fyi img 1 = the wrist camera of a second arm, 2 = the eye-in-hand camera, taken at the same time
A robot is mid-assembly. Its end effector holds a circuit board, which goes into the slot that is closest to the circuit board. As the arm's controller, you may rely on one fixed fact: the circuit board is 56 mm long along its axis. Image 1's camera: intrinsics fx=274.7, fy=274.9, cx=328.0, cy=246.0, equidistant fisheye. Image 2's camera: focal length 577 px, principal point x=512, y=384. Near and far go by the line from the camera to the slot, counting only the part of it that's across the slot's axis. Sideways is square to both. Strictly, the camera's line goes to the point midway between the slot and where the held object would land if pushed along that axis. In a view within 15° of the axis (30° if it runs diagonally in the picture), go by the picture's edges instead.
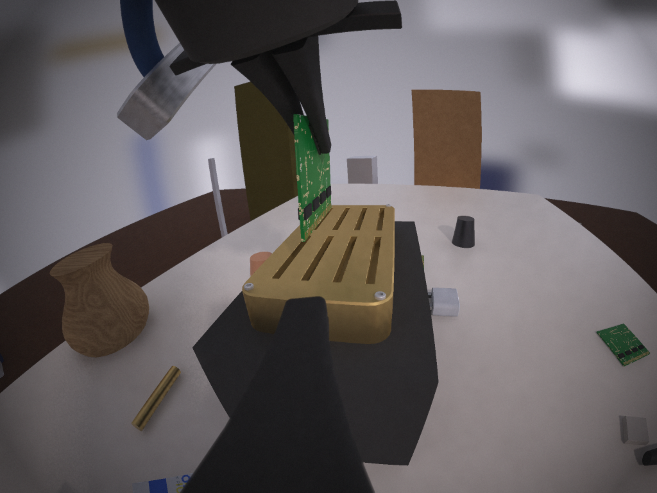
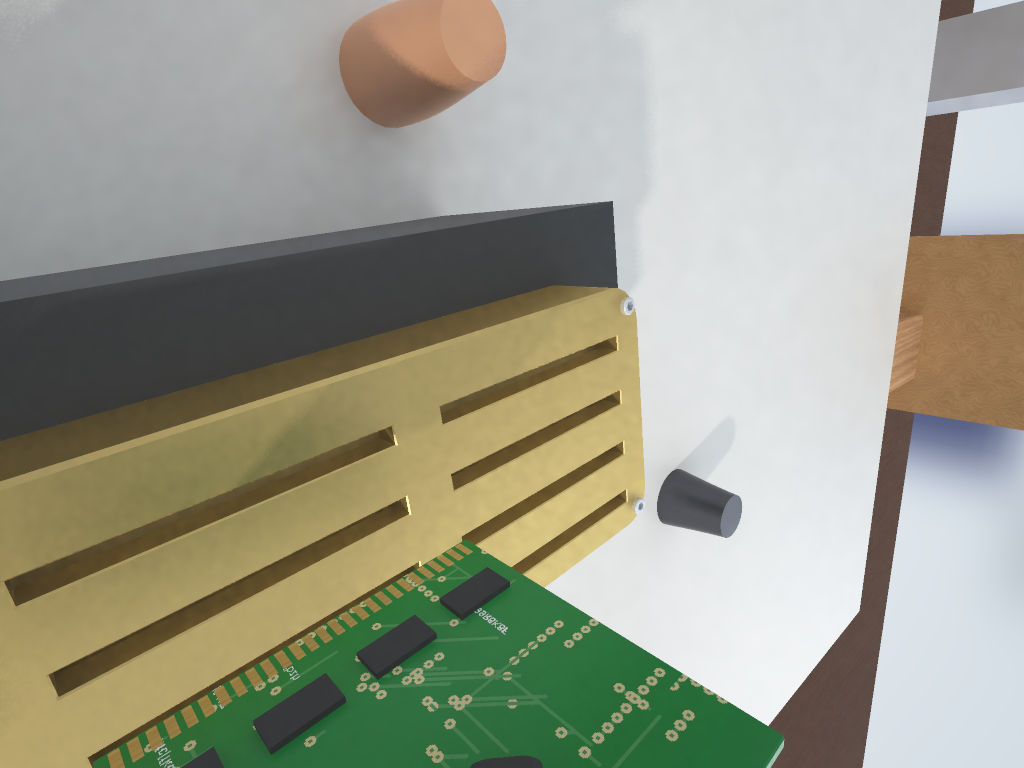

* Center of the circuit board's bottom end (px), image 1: x=318, y=222
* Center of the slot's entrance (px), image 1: x=320, y=254
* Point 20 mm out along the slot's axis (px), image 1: x=316, y=220
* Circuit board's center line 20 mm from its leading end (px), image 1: x=317, y=186
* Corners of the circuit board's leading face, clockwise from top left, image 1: x=328, y=208, x=331, y=208, x=305, y=241, x=301, y=241
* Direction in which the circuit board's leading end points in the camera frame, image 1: [0.03, 0.92, 0.40]
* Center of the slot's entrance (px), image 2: x=263, y=579
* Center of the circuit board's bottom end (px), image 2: x=317, y=631
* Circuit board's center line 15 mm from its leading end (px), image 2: x=369, y=689
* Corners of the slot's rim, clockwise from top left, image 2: x=48, y=676, x=406, y=497, x=409, y=514, x=59, y=698
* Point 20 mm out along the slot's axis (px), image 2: x=314, y=635
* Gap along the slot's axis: 18.6 mm
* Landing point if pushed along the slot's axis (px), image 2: x=270, y=580
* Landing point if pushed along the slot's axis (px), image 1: x=321, y=253
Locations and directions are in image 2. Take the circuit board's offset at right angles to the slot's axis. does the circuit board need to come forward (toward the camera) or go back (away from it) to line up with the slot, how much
forward, 1.0 mm
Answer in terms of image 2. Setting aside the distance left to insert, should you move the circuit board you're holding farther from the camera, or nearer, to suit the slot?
Nearer
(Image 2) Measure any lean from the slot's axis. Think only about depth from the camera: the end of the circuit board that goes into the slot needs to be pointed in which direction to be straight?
Away from the camera
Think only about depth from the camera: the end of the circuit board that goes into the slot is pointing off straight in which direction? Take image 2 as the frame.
Toward the camera
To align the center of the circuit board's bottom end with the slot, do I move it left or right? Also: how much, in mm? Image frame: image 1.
Left, 1.0 mm
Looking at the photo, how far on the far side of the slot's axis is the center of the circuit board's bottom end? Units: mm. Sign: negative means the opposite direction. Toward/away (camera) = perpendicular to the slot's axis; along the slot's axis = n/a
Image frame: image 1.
+0.7
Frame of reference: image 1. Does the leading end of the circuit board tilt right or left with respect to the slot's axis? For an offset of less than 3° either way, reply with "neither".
neither
